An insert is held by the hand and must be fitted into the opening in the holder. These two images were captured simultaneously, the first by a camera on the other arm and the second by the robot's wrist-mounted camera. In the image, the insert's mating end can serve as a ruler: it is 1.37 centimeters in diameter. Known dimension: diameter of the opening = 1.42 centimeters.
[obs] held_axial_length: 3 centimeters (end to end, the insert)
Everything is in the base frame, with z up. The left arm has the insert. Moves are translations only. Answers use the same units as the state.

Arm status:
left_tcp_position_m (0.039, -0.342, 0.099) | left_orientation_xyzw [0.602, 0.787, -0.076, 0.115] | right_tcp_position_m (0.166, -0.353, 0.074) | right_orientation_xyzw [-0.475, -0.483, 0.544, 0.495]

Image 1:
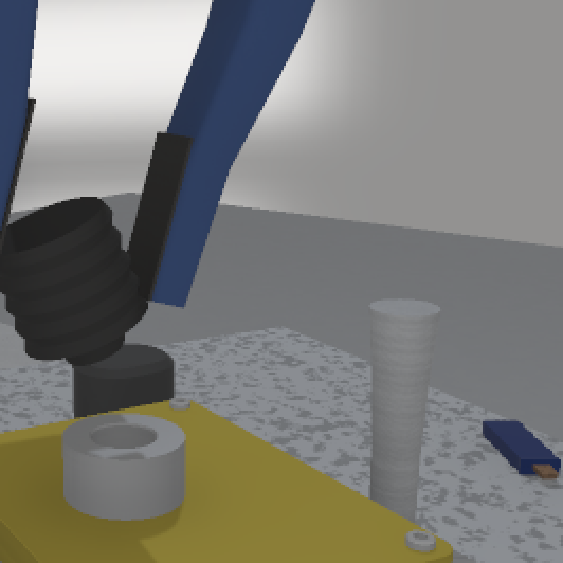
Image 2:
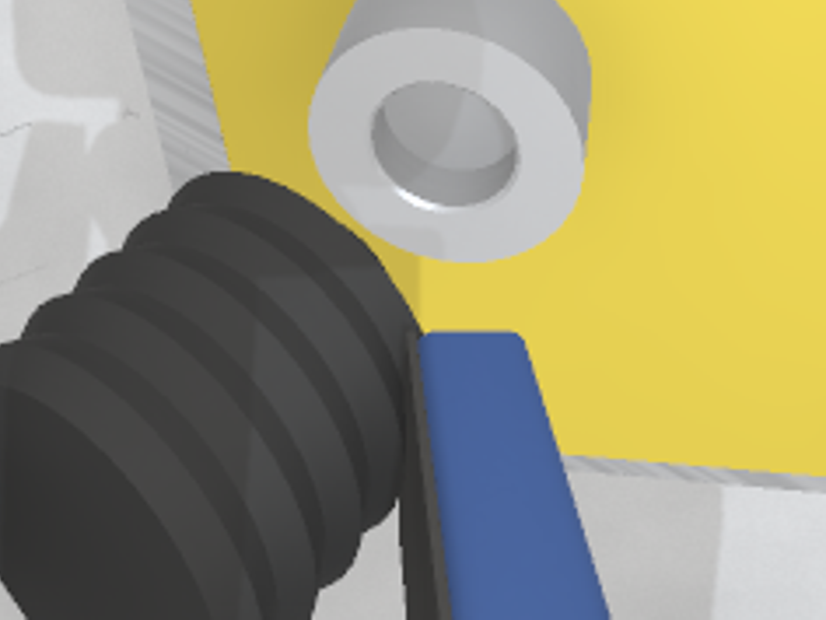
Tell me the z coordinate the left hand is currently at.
0.099
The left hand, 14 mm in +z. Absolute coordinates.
(0.039, -0.342, 0.113)
